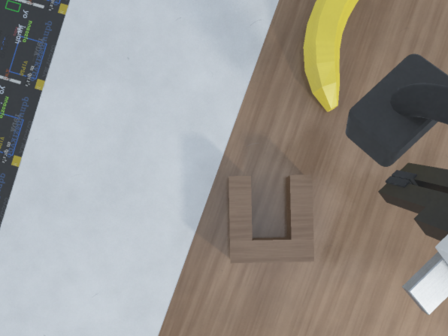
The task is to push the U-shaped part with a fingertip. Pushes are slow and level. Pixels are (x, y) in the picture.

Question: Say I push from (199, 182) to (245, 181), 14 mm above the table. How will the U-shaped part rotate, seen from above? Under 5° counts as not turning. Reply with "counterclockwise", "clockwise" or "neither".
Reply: clockwise
